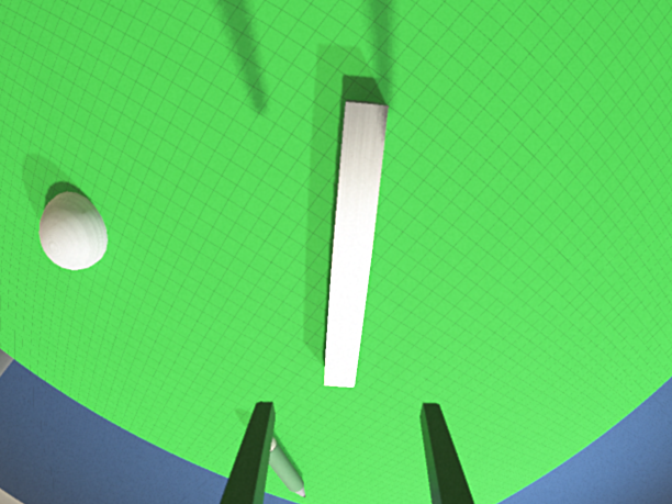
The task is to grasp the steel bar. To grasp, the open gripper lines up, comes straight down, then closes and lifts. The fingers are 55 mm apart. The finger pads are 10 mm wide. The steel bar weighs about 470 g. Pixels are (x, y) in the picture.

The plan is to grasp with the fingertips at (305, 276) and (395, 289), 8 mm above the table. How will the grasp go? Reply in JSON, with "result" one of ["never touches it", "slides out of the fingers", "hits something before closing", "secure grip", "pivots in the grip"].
{"result": "secure grip"}
